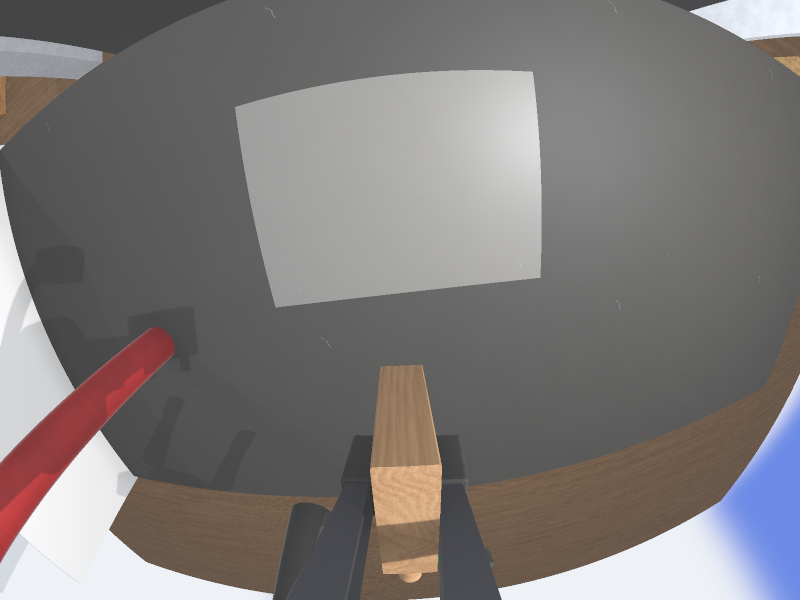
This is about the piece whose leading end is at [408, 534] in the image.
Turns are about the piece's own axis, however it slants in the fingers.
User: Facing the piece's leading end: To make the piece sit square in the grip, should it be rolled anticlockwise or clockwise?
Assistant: anticlockwise
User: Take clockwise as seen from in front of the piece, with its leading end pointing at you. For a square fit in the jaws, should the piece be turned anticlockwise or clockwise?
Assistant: anticlockwise
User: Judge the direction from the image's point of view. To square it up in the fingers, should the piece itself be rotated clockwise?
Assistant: yes
